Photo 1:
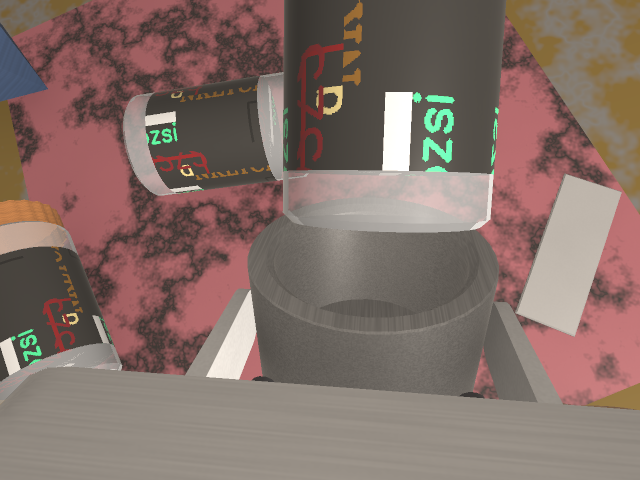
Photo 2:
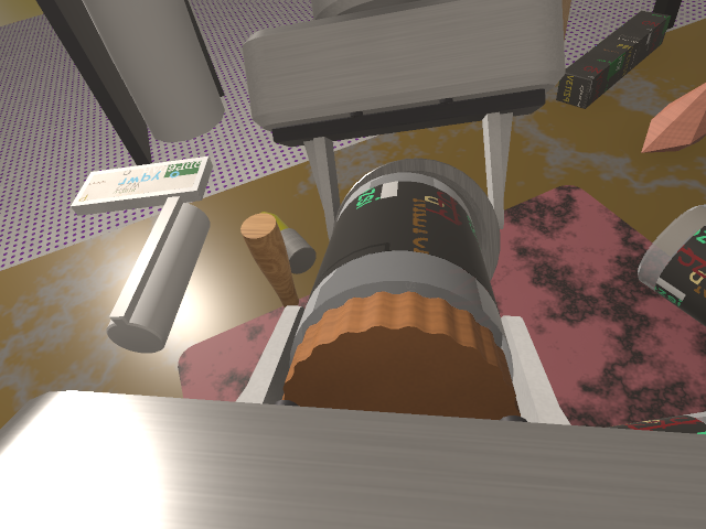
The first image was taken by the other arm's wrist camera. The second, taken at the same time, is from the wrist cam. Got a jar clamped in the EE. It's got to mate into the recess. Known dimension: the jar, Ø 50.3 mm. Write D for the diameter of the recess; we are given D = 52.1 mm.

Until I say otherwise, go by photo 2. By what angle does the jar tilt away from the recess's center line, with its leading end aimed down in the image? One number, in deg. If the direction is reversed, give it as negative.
-23
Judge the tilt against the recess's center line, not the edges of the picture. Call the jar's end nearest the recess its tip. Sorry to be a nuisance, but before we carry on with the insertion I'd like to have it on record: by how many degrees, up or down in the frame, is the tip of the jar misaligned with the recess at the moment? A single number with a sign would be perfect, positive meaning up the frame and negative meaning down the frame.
+23°
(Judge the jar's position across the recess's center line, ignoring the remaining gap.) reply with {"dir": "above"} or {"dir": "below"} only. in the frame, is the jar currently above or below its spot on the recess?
{"dir": "above"}
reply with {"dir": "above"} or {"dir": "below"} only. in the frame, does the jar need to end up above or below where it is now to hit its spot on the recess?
{"dir": "below"}
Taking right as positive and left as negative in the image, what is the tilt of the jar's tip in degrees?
-2°
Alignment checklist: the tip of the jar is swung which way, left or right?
left
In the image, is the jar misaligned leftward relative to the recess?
Yes
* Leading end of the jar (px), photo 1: (382, 221)
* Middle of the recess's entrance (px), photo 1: (369, 248)
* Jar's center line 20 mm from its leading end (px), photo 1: (386, 140)
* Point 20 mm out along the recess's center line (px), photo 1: (372, 179)
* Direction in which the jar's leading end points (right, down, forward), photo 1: [-0.02, 0.99, 0.13]
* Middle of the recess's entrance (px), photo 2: (413, 243)
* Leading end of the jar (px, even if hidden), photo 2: (403, 236)
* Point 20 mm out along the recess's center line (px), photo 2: (411, 244)
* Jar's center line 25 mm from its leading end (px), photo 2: (402, 268)
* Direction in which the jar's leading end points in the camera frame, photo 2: [0.11, -0.46, 0.88]
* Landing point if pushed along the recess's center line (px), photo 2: (405, 236)
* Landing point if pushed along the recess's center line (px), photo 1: (381, 254)
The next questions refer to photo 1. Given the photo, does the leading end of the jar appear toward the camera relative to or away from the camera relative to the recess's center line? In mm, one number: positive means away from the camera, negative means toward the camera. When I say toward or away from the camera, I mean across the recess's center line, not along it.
-2.9
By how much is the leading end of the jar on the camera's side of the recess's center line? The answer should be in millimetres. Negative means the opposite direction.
+2.9
